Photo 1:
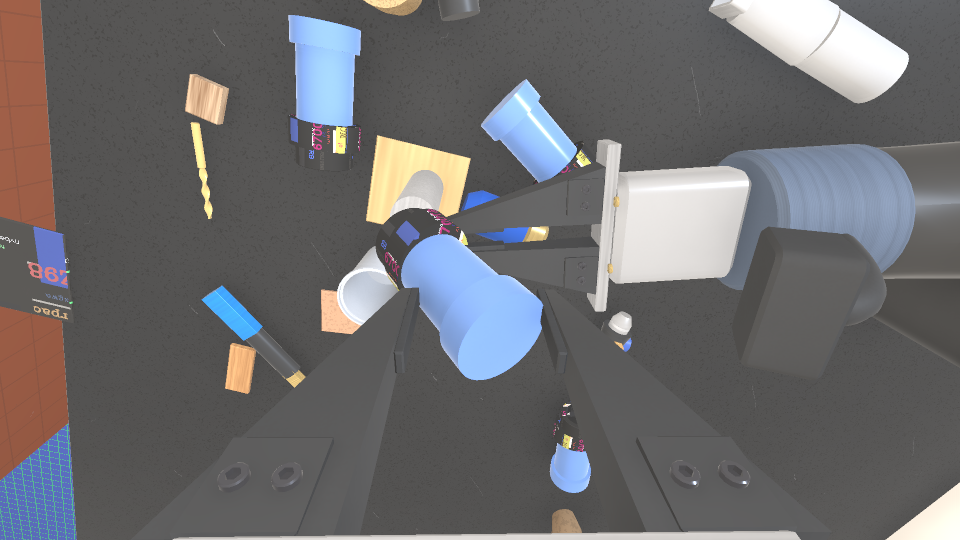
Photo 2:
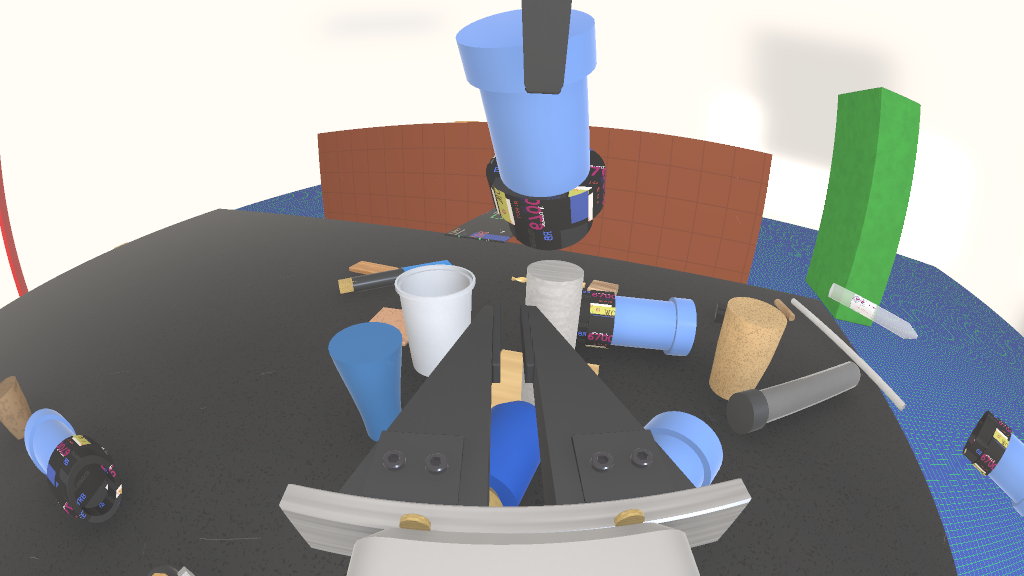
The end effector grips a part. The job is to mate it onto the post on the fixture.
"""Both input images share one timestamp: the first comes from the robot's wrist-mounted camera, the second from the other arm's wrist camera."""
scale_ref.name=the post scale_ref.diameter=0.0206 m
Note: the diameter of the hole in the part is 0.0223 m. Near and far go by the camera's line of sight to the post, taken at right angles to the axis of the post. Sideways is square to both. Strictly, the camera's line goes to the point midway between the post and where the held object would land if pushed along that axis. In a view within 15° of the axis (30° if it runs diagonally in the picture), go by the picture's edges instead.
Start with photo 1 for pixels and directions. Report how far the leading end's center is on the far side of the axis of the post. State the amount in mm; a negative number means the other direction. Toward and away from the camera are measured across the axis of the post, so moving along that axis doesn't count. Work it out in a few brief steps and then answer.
Photo 1: leading end at (409, 240), post at (412, 218)
Photo 2: leading end at (550, 217), post at (555, 270)
Let g be the gap along the axis, d the offset away from photo 1's camera, and s the offset to the right in photo 1
s ≈ 1.8 mm
In photo 1 it looks 8.7 mm out along the axis: 0.33 g + 0.94 d - 0.01 s = 8.7
In photo 2 it looks 17.6 mm out along the axis: 0.93 g + 0.12 d - 0.35 s = 17.6
Solving: g = 19.3 mm, d = 2.5 mm
Answer: 2.5
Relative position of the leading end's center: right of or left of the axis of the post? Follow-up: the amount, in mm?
1.8 mm right
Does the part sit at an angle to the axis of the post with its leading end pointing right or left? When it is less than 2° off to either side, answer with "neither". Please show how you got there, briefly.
Leading end at (409, 240)
50 mm back along its center line: (474, 308)
If it were straight, that would be at (385, 300)
The difference has a component of 87.4 px right
At about 3.2 px/mm, that's 87.4 / 3.2 = 27.3 mm
Its back end leans asin(27.3 / 50) = 33° that way, so its leading end points left
Answer: left
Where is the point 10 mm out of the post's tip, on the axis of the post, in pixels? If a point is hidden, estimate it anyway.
(409, 225)
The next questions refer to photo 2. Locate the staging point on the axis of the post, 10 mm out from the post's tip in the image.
(557, 243)
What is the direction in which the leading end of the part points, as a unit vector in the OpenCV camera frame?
[0.16, 0.54, 0.83]
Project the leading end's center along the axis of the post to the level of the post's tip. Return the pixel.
(547, 270)
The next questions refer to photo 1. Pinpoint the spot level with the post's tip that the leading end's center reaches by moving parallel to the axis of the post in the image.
(414, 225)
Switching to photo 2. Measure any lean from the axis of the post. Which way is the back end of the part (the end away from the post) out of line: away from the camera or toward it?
Toward it
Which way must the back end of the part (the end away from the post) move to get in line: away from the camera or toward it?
Away from the camera
